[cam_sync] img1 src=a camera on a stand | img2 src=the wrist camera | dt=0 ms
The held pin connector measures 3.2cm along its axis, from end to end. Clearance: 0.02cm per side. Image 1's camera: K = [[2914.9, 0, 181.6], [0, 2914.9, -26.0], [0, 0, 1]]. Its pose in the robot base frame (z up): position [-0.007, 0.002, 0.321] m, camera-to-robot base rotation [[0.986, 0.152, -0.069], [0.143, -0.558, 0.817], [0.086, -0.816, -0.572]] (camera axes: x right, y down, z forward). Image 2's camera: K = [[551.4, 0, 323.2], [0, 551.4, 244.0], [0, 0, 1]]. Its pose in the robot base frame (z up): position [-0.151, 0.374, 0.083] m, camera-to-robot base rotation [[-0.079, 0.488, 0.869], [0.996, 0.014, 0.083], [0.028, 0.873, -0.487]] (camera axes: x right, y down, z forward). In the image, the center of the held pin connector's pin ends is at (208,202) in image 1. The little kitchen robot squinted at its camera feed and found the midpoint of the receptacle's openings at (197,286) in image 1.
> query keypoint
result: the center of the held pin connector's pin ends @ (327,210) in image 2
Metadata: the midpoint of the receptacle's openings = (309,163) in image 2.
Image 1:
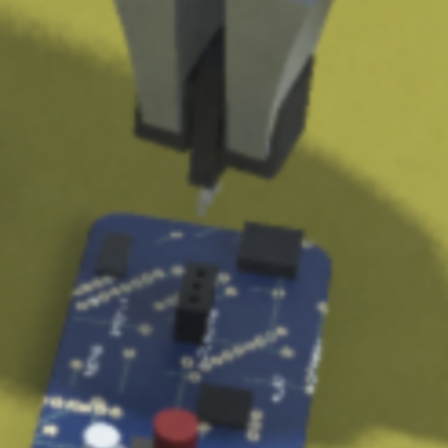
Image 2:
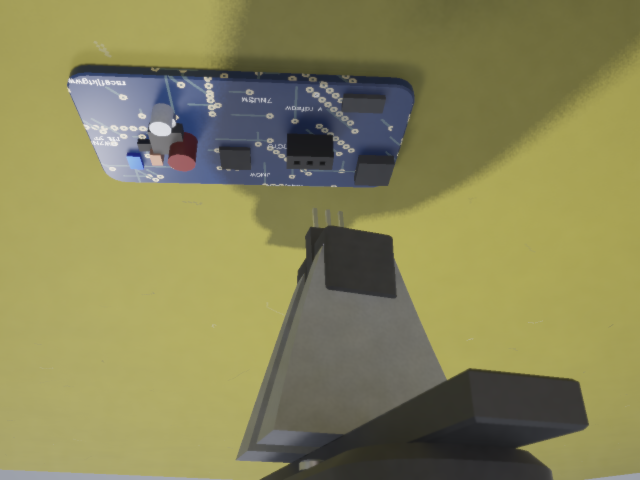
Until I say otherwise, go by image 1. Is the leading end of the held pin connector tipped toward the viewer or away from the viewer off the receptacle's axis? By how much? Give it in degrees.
toward, 2.0 degrees
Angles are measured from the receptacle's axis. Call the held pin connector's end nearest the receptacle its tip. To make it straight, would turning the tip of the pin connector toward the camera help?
No
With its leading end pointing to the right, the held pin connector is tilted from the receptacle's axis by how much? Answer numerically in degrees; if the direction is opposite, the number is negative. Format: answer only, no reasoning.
0.9
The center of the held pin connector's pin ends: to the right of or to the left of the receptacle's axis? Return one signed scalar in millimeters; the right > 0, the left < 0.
0.3
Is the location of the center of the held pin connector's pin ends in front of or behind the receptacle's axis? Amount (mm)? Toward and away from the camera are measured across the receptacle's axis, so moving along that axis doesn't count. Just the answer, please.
behind, 4.3 mm
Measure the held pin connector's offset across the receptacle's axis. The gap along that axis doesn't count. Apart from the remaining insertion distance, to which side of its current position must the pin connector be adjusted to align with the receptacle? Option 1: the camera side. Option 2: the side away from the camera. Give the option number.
1
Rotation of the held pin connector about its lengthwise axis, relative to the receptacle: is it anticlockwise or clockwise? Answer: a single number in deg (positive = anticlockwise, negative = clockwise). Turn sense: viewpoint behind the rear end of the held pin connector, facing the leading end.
-13.4
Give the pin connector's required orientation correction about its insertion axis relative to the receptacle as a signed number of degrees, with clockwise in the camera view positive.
-13.4°
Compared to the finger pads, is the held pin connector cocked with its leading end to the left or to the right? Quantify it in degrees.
right, 1.8 degrees
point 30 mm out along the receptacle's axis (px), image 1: (213,149)
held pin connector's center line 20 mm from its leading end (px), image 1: (218,106)
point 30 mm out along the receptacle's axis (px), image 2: (311,260)
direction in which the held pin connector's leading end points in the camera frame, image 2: [-0.06, -0.86, 0.50]
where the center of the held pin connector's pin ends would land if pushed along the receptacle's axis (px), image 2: (325,163)
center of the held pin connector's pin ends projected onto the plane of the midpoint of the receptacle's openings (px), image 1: (200,269)
